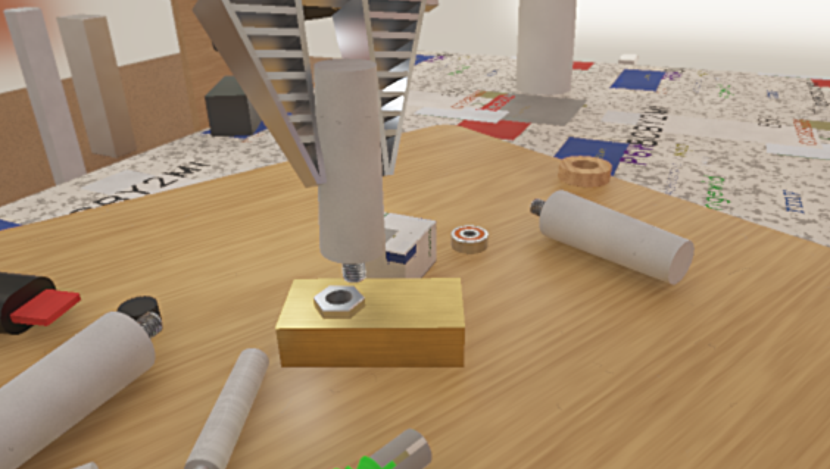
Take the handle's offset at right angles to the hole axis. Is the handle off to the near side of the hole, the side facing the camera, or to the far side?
far

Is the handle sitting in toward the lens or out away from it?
out

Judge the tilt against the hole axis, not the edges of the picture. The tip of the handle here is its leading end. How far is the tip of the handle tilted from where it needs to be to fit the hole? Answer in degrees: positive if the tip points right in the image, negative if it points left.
-1.5°

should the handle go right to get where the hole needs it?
no
